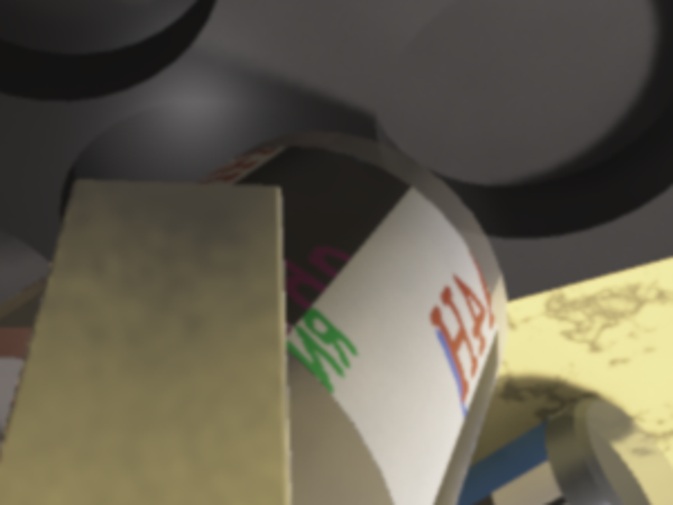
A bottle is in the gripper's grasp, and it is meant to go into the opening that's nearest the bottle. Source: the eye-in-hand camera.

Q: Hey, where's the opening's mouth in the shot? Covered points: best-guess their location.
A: (214, 224)
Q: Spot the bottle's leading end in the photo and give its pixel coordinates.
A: (337, 290)
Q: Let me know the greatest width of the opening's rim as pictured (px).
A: 310 px
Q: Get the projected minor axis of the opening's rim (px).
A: 225 px
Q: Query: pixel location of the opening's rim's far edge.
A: (220, 326)
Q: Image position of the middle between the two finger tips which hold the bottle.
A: (182, 450)
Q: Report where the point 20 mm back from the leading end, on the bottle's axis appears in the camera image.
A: (295, 342)
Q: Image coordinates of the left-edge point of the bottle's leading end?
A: (200, 267)
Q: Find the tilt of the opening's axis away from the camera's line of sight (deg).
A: 44 deg
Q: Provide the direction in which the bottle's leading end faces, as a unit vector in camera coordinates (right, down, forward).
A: [0.43, -0.17, 0.89]
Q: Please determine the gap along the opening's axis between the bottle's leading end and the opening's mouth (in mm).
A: 17 mm
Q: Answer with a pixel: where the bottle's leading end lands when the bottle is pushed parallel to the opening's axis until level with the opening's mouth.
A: (330, 222)
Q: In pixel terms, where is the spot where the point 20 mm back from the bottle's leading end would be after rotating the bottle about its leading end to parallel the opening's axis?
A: (346, 391)
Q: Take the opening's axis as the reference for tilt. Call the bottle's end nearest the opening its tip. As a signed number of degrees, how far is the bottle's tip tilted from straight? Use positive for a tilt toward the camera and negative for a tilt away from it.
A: -24°
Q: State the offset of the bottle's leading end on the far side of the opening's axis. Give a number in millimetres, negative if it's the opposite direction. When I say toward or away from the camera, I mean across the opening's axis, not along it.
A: 0
